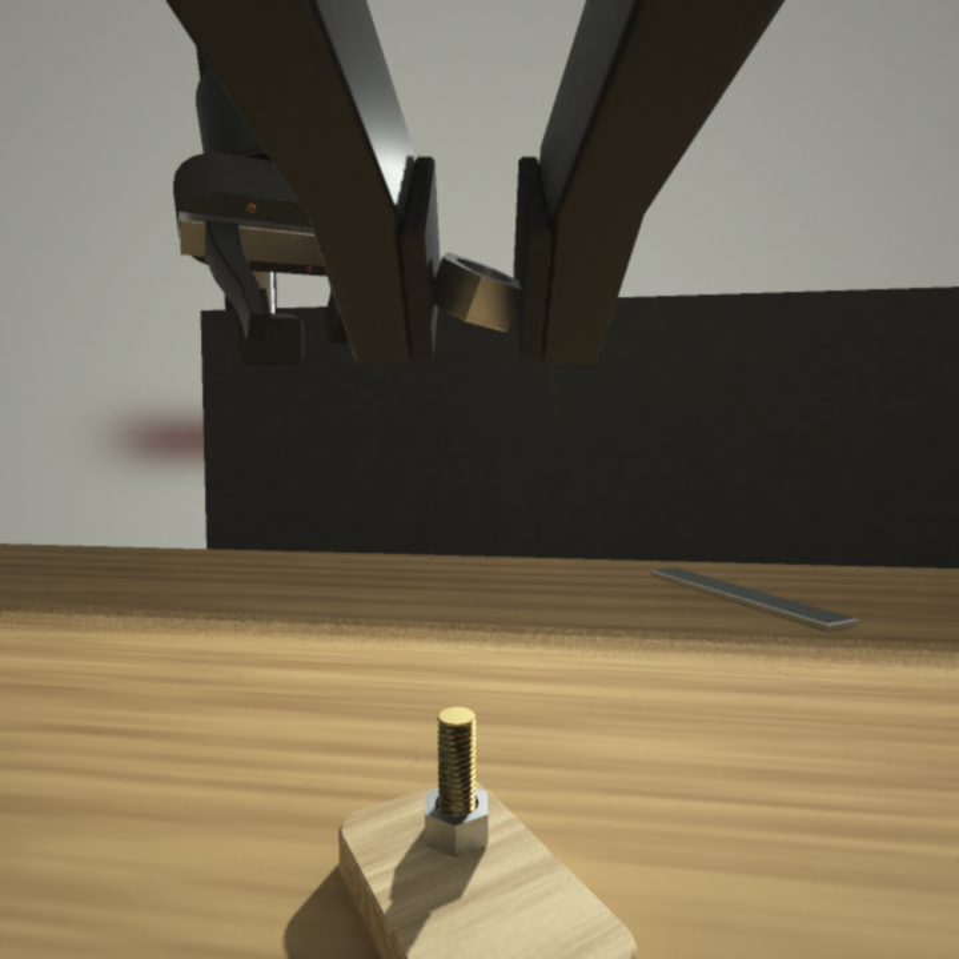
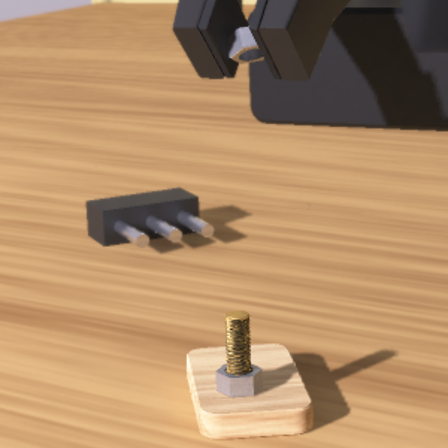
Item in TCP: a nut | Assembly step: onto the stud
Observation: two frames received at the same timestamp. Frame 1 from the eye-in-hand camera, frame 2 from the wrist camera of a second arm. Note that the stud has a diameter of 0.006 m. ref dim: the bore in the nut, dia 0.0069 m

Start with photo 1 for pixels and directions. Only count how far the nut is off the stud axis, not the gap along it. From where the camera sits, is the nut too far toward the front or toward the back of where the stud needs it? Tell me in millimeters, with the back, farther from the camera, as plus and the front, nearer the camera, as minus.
-18.7 mm
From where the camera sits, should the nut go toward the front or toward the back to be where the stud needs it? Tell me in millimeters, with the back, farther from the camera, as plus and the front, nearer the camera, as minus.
+18.7 mm
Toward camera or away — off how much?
18.7 mm toward the camera.
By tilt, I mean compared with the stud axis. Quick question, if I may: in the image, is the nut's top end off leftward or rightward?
It is off 20° rightward.
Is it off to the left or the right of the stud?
right
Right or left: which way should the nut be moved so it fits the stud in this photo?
left
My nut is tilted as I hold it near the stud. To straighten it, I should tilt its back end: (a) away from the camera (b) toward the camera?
a
